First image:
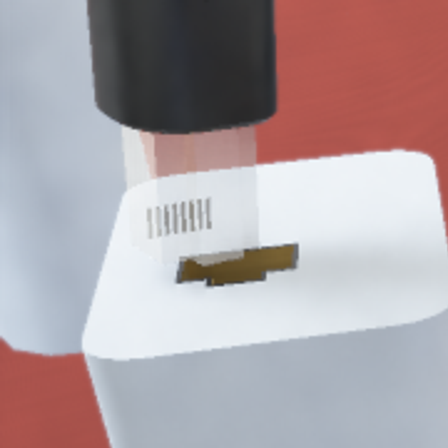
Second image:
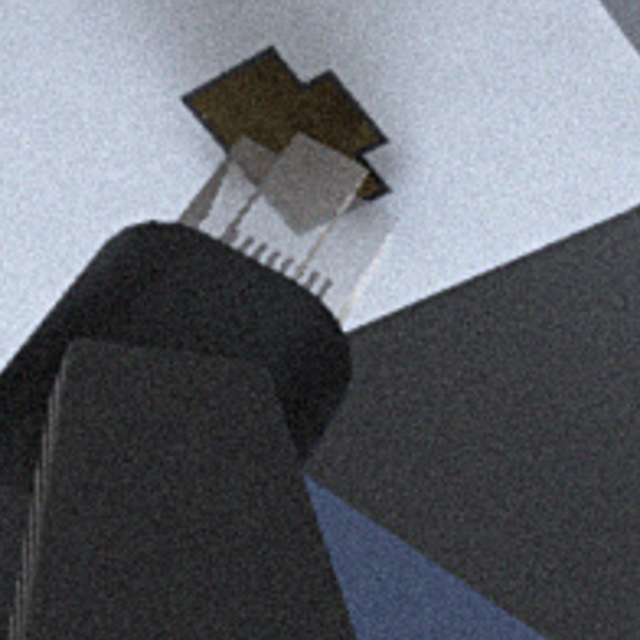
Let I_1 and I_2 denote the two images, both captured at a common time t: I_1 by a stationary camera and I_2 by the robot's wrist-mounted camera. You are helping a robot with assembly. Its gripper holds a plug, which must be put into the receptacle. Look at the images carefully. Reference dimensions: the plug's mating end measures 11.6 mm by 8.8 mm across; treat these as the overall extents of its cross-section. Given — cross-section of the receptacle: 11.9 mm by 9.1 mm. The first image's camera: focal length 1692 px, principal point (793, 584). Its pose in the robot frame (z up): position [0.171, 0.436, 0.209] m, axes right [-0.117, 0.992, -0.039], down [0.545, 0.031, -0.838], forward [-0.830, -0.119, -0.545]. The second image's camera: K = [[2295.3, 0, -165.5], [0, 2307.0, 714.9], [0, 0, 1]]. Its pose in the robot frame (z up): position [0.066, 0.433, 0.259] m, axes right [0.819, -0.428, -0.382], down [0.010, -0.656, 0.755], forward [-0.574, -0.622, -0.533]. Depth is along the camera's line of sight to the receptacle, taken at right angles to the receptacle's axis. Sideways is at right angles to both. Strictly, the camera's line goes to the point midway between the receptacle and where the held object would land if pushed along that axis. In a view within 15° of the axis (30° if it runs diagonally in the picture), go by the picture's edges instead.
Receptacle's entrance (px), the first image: (238, 263)
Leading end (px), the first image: (196, 247)
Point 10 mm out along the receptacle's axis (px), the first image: (217, 175)
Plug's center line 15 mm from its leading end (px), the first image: (188, 111)
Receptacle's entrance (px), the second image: (285, 144)
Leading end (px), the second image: (304, 213)
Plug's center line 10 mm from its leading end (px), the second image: (246, 294)
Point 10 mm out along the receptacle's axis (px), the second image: (241, 243)
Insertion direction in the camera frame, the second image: [0.38, -0.75, 0.53]
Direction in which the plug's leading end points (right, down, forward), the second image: [0.49, -0.64, 0.59]
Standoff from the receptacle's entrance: 2.1 mm
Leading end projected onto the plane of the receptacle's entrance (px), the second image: (312, 193)
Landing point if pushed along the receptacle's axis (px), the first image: (200, 264)
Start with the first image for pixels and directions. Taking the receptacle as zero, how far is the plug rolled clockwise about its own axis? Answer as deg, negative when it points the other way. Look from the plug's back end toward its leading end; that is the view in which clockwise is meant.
-33
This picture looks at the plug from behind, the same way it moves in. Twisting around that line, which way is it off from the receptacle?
Counterclockwise.
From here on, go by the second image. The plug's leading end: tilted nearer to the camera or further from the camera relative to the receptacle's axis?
Further
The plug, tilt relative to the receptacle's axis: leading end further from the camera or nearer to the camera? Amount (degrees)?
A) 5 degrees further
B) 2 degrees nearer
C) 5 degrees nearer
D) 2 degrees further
A
